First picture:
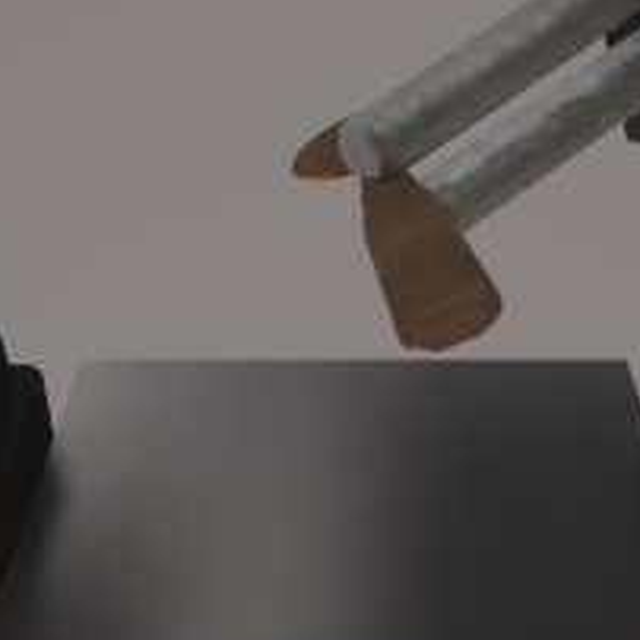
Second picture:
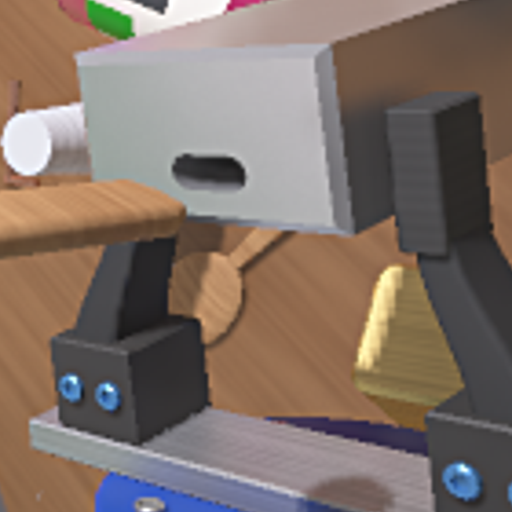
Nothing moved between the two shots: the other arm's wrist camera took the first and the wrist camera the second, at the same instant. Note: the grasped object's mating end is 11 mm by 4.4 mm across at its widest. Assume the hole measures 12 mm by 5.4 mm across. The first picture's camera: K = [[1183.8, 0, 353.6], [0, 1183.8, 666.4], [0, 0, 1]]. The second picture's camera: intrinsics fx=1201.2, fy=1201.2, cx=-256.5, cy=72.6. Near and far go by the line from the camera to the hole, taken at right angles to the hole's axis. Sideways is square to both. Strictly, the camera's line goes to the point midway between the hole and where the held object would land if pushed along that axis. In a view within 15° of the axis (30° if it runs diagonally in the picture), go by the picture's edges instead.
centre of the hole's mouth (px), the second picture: [208, 173]
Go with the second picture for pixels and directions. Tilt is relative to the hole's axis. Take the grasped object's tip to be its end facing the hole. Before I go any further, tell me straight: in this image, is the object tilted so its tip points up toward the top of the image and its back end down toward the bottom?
No
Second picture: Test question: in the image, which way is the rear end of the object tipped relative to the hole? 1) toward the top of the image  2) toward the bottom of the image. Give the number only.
1
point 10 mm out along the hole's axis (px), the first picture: [369, 379]
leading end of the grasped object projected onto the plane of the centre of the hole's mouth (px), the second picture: [261, 165]
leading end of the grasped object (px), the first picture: [456, 331]
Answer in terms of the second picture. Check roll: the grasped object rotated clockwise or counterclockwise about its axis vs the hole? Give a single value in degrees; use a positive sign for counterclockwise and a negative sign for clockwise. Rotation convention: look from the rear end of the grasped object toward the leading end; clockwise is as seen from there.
-21
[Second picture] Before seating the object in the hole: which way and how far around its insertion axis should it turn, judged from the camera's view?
counterclockwise 21°
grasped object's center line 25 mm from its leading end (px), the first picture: [424, 265]
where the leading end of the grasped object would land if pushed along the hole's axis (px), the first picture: [472, 455]
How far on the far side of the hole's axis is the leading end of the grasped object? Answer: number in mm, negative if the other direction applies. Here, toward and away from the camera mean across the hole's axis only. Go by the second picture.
-8.5
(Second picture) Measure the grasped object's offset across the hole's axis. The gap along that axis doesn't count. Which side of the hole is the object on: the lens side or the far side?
the lens side
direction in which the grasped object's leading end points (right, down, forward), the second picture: [0.85, -0.02, 0.52]
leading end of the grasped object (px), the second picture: [166, 204]
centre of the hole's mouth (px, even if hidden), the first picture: [370, 439]
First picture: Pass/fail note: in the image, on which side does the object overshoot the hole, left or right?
Right
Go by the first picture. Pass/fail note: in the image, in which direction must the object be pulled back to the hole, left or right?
Left
